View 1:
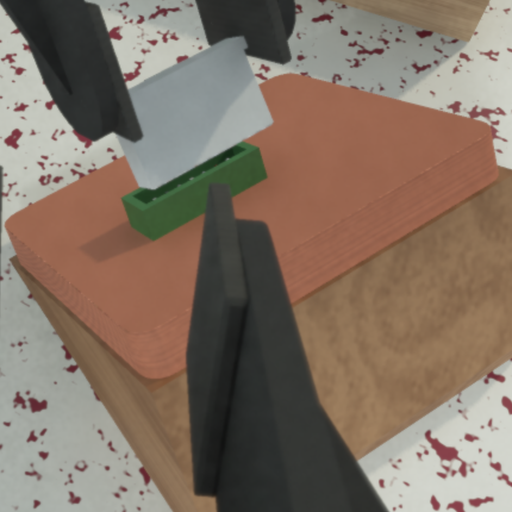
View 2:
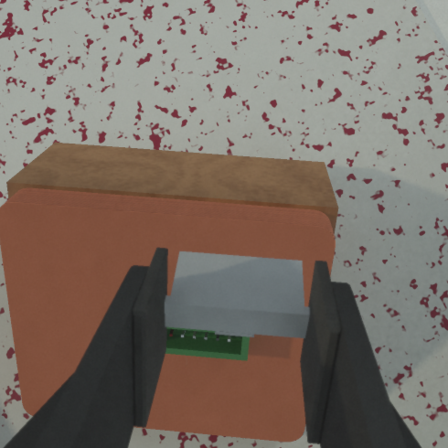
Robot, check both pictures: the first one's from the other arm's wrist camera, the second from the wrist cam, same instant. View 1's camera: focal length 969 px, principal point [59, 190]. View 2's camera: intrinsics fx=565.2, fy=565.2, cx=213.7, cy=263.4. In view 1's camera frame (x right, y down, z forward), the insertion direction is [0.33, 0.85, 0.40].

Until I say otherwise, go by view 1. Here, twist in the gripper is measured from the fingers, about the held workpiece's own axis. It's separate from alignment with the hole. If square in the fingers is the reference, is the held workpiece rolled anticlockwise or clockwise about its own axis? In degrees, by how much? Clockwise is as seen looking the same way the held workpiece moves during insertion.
0 degrees

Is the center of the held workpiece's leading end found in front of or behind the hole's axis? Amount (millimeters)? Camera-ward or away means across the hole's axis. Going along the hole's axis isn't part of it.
33.0 mm in front

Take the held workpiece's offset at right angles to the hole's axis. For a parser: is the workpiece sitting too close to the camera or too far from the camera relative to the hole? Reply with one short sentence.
It is too close to the camera.

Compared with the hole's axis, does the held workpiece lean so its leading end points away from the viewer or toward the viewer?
Toward

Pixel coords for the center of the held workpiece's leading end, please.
[207, 155]

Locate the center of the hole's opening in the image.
[189, 172]

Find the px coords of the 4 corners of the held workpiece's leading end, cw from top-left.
[139, 188], [257, 123], [274, 123], [153, 190]

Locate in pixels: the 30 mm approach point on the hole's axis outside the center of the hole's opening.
[145, 37]

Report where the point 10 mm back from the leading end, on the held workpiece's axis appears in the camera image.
[183, 100]

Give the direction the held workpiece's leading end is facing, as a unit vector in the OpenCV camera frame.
[0.42, 0.89, 0.20]

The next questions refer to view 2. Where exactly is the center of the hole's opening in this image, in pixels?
[193, 340]

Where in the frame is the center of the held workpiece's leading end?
[239, 265]

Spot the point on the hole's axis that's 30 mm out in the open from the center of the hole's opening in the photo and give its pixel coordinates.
[177, 424]

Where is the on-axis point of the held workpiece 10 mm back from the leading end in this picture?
[237, 300]

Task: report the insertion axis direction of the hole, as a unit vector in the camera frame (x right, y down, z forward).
[0.08, -0.46, 0.88]

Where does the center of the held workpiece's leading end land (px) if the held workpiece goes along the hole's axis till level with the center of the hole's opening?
[242, 229]

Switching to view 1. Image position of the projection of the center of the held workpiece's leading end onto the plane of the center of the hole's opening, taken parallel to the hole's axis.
[235, 244]

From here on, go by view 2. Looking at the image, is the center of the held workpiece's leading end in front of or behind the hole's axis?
In front

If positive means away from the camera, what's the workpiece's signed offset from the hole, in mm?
-32.4 mm
